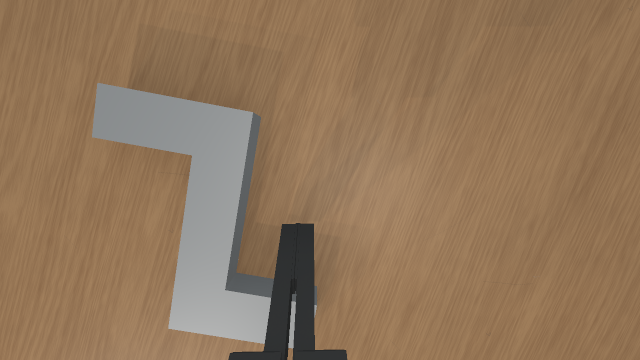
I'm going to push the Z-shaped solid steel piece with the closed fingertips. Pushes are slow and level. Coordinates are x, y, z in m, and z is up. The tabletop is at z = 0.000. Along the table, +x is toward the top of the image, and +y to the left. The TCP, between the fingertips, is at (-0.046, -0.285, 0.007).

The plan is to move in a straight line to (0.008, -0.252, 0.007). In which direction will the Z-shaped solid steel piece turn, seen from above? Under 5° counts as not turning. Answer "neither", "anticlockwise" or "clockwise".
anticlockwise
